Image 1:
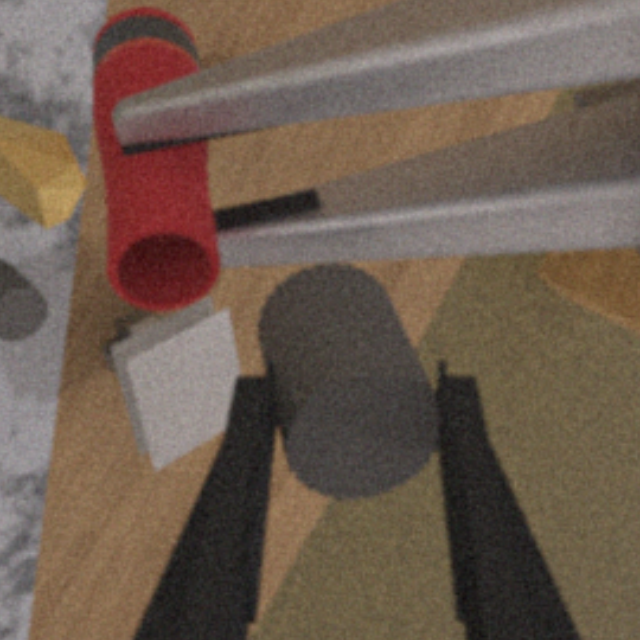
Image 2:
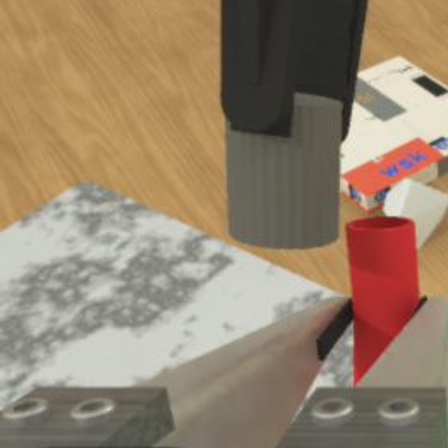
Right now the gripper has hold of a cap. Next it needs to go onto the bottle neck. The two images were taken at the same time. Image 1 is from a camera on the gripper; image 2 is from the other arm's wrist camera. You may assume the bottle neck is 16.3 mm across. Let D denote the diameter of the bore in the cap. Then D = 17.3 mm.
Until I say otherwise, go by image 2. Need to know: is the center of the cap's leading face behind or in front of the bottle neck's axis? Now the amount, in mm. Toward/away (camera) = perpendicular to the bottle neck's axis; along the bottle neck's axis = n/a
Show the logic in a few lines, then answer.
Image 2: leading end at [285, 234], bottle neck at [380, 222]
Image 1: leading end at [325, 321], bottle neck at [164, 270]
Let g be the gap along the axis, d the offset away from image 2's camera, and s the offset to the right in image 2
s ≈ -20.5 mm
In image 2 it looks -1.3 mm out along the axis: 0.98 g + 0.21 d + 0.01 s = -1.3
In image 1 it looks 23.7 mm across the axis (right is positive): -0.9 d - 0.44 s = 23.7
Solving: g = 2.4 mm, d = -16.3 mm
Answer: In front, 16.3 mm
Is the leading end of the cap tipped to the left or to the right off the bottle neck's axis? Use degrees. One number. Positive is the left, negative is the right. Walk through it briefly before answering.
Leading end at [285, 234]
10 mm back along its center line: [284, 186]
If it were straight, that would be at [278, 186]
The difference has a component of 6.2 px to the right
At about 5.21 px/mm, that's 6.2 / 5.21 = 1.2 mm
Its back end leans asin(1.2 / 10) = 7° that way, so its leading end points to the left
Answer: 7
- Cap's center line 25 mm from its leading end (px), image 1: [361, 425]
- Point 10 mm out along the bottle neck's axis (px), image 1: [168, 315]
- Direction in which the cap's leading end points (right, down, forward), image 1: [-0.23, -0.48, 0.85]
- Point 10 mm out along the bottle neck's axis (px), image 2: [376, 180]
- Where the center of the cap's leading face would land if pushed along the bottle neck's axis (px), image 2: [286, 245]
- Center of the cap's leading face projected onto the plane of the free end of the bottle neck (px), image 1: [322, 311]
